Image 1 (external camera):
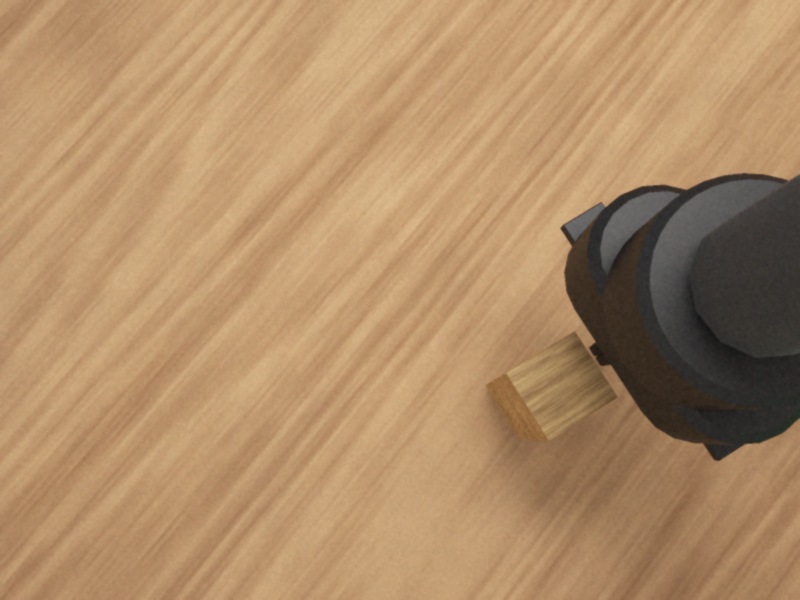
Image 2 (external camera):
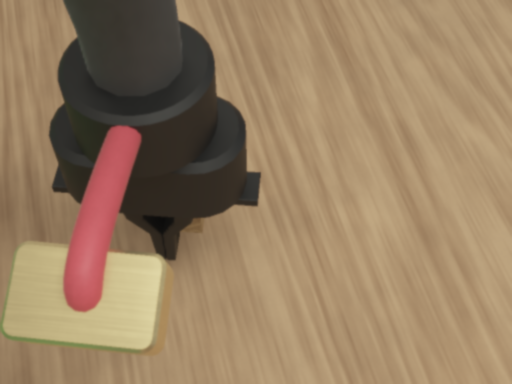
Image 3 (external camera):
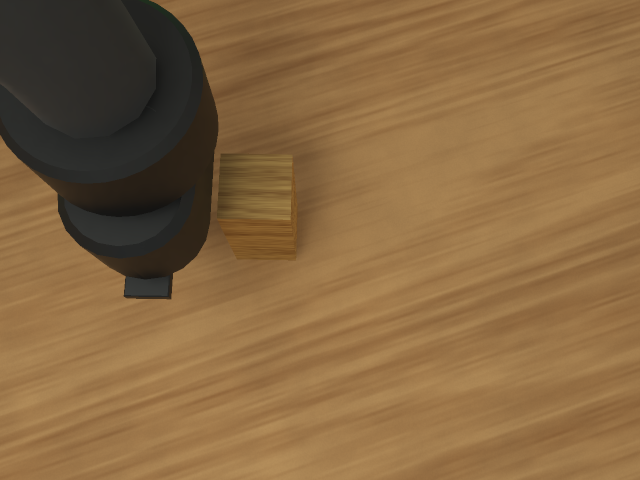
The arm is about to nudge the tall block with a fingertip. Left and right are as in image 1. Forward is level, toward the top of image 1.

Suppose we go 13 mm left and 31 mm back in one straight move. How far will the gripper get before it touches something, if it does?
About 18 mm
